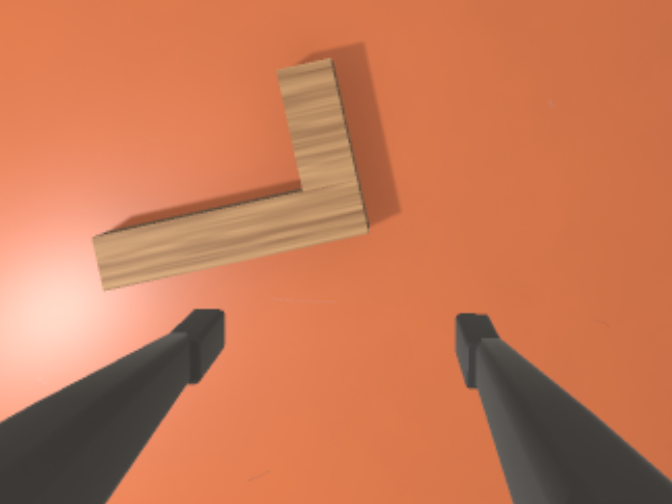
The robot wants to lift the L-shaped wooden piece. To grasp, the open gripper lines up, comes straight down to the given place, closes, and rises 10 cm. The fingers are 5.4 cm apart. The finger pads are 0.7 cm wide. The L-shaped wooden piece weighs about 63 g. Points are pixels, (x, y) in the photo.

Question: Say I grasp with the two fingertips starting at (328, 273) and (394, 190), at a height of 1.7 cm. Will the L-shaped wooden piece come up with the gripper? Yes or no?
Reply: No
